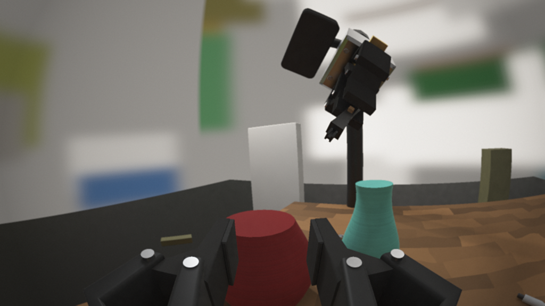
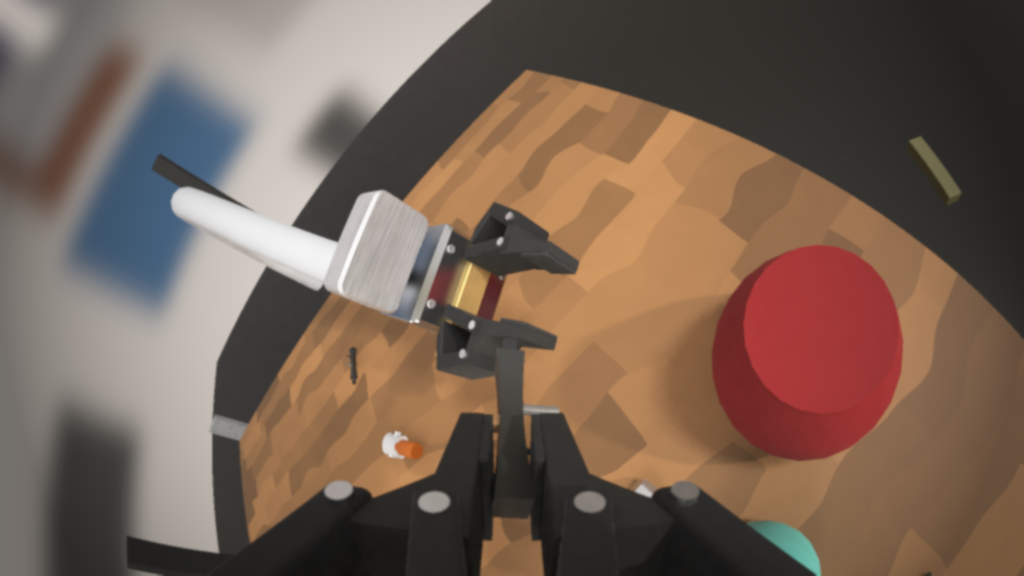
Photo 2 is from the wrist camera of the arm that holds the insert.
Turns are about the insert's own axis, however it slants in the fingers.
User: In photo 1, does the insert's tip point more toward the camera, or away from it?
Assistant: Toward
